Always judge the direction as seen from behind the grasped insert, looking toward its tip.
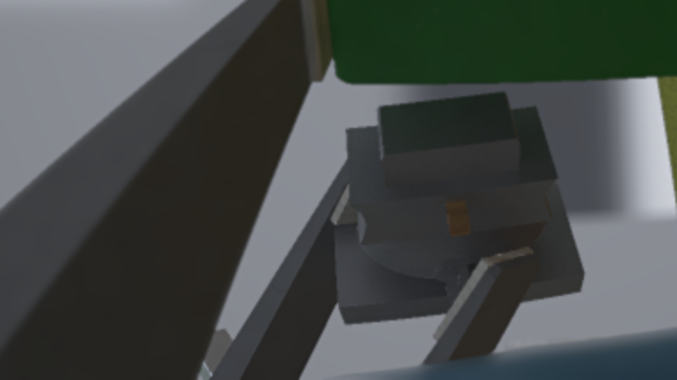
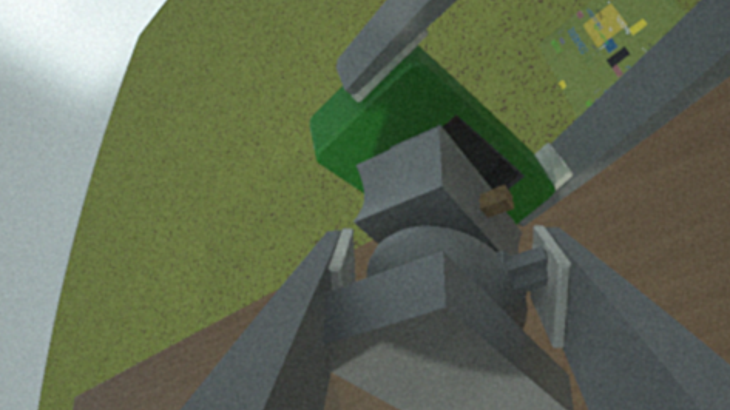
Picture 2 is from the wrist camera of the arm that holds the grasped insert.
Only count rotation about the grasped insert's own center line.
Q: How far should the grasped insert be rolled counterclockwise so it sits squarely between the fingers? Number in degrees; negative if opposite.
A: -31.2

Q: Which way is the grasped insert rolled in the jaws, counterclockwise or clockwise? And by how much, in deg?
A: Counterclockwise, 31.2°
